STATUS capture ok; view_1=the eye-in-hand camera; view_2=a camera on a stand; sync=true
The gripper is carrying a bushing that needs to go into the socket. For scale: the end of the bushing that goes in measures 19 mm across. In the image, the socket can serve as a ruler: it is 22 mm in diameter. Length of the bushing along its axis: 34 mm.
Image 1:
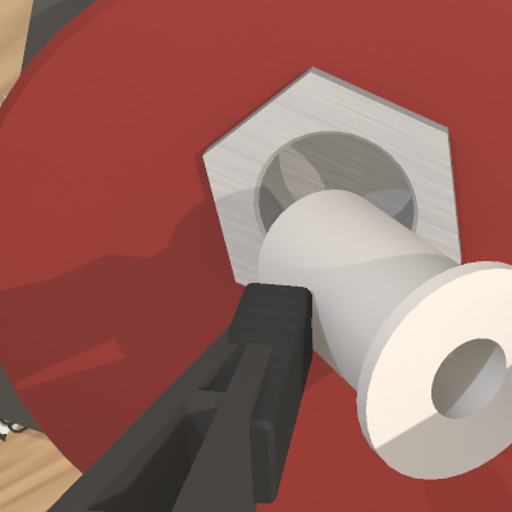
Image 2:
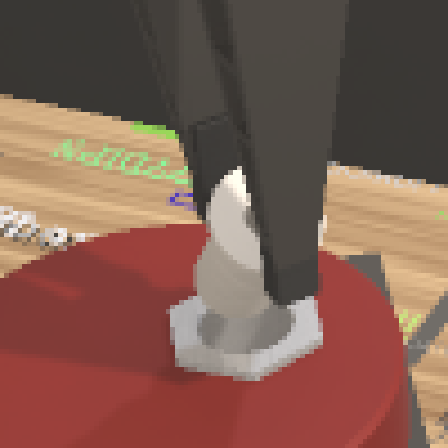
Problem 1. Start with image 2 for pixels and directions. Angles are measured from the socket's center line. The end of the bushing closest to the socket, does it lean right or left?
It leans left.

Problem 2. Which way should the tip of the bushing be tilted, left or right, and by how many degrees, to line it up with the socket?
Right, 14.8 degrees

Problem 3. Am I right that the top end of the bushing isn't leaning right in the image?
No

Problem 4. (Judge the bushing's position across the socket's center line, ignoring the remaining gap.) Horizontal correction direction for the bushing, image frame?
right

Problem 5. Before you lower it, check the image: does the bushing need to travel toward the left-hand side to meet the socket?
No

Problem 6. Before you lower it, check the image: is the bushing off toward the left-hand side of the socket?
Yes

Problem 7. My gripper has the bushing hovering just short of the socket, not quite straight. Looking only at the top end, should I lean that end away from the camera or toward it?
Away from the camera.
